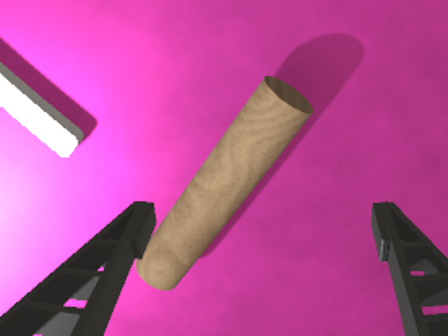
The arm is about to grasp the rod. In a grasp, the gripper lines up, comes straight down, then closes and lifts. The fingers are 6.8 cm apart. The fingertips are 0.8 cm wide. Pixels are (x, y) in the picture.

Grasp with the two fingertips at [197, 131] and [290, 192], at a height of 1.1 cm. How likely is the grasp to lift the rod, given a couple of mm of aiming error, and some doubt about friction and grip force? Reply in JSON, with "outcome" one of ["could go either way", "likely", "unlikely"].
{"outcome": "likely"}
